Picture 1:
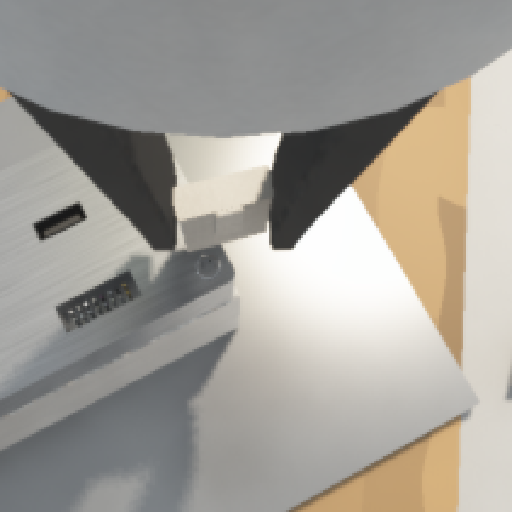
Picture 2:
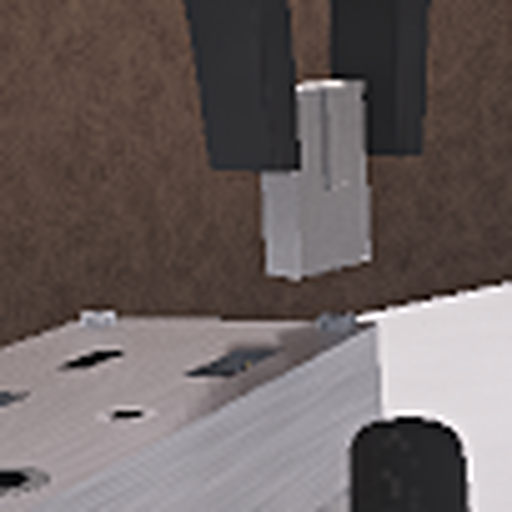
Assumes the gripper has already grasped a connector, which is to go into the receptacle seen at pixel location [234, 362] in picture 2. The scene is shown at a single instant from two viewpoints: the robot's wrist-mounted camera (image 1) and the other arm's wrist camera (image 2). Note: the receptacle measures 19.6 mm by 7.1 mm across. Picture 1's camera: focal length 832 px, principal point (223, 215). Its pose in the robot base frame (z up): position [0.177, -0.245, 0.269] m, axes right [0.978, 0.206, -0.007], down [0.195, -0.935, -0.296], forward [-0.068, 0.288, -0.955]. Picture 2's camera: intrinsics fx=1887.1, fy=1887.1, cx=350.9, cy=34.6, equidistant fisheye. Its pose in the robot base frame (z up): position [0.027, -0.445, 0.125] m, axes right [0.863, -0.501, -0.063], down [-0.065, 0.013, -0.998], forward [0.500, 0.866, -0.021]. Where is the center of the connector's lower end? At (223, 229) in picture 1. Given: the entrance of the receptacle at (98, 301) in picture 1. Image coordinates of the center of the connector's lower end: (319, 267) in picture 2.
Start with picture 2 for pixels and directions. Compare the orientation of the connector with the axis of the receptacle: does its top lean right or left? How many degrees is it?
1° right
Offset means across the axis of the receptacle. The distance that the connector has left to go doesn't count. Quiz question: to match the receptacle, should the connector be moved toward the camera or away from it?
Toward it
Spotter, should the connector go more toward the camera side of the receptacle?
Yes
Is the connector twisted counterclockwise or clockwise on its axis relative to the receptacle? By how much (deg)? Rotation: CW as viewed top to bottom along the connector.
13° clockwise
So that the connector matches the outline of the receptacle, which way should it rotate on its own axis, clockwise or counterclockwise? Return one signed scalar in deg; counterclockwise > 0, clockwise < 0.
13
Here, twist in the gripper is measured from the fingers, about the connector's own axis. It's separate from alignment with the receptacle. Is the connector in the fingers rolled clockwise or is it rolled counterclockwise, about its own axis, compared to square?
Counterclockwise
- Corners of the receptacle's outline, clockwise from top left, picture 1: (54, 306), (129, 269), (142, 295), (66, 333)
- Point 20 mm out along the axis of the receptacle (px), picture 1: (84, 282)
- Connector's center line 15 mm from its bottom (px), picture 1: (223, 211)
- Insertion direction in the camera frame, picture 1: [0.01, 0.30, 0.96]
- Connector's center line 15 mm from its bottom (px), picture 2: (315, 170)
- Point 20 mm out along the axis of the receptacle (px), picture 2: (224, 219)
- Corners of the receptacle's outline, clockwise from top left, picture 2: (180, 376), (239, 348), (285, 349), (228, 377)
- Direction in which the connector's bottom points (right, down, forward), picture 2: [0.05, 1.00, 0.03]
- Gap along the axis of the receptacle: 8 mm
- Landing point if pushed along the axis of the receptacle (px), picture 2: (323, 319)
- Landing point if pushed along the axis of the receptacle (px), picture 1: (223, 239)
